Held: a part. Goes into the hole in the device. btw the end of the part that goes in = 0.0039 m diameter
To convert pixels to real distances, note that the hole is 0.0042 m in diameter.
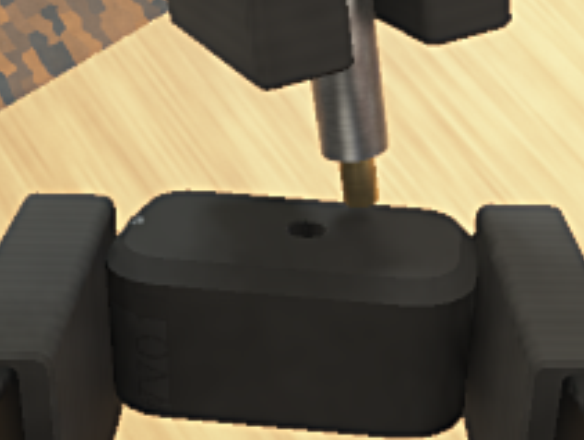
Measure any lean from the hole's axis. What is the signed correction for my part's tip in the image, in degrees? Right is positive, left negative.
-9.0°
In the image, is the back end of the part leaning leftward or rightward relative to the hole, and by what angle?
Leftward, 9.0°
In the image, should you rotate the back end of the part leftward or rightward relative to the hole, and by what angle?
Rightward, 9.0°
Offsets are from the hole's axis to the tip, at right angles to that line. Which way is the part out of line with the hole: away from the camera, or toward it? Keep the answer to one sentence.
It is out of line away from the camera.
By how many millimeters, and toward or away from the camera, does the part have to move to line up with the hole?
3.9 mm toward the camera.
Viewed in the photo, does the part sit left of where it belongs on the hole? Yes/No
No
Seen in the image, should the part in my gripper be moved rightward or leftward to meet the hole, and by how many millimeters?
Leftward, 5.8 mm
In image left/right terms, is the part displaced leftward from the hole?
No
